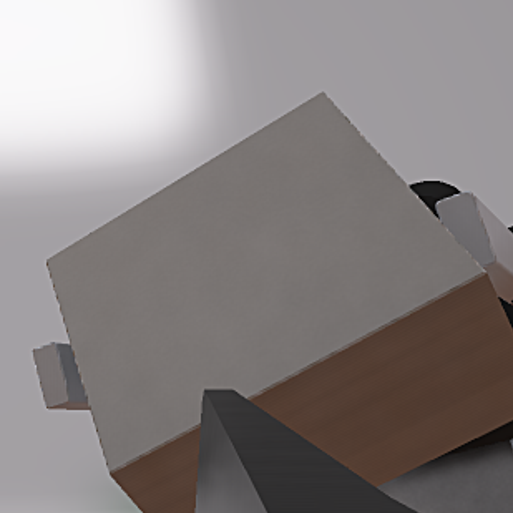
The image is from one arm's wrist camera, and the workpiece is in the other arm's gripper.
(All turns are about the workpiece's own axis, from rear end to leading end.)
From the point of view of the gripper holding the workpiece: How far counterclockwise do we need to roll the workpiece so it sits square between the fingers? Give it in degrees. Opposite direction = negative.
18
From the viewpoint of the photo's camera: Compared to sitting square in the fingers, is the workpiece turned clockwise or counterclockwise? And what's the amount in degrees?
counterclockwise, 18°
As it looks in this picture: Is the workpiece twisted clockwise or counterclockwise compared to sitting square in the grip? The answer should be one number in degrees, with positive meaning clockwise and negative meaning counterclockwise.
-18
